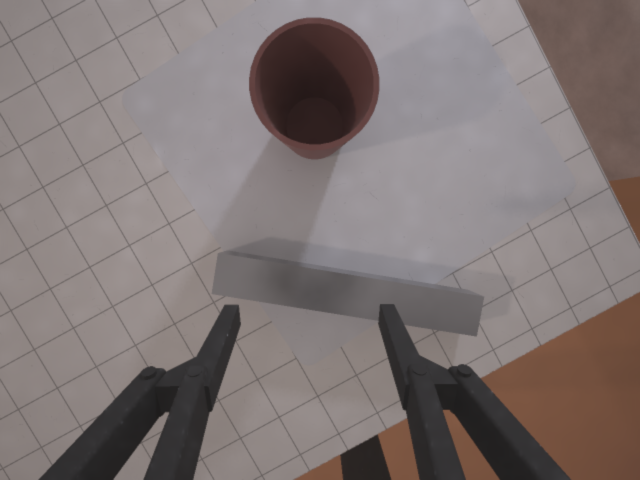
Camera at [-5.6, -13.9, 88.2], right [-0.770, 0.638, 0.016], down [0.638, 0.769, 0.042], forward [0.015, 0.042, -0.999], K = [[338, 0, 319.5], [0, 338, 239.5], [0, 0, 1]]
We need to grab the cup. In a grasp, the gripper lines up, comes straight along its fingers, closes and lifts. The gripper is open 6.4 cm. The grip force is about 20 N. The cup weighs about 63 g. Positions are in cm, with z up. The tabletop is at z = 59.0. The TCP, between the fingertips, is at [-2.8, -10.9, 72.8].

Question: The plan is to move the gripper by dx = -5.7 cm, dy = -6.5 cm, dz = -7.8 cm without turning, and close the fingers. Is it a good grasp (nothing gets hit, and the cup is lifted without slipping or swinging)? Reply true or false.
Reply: false

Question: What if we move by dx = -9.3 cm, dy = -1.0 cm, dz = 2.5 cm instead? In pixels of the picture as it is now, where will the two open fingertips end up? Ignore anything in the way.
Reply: [396, 156] and [563, 157]

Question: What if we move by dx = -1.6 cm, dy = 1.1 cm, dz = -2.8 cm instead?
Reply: [287, 297] and [404, 297]
